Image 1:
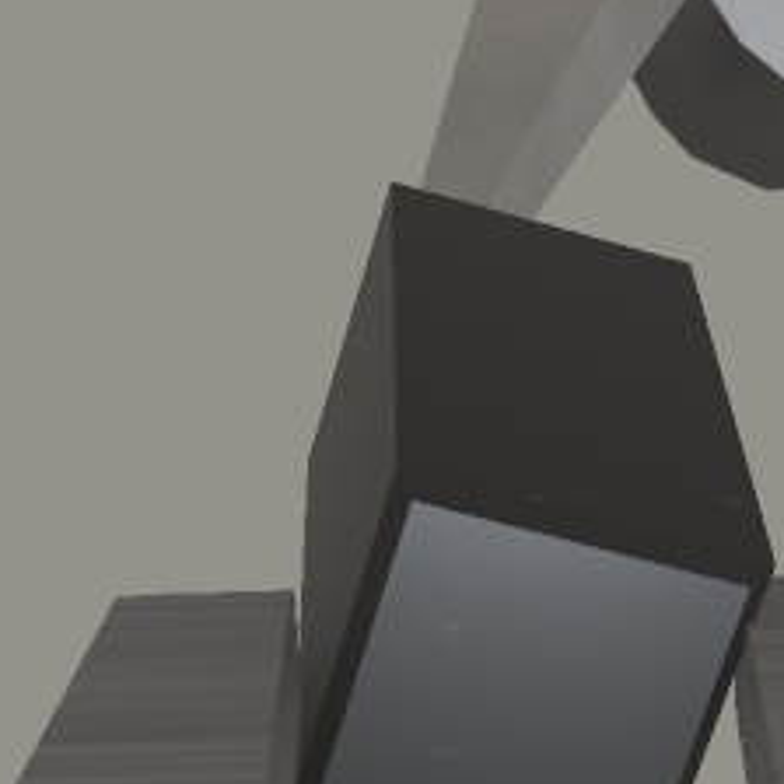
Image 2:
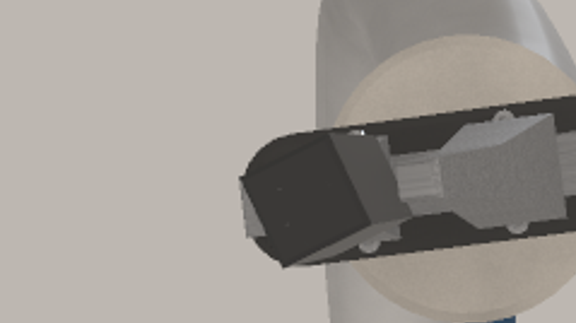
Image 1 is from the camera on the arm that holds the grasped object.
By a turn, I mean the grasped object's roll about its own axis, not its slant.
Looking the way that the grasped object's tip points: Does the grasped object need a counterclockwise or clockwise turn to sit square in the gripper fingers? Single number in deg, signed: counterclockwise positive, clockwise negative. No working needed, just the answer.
18.5
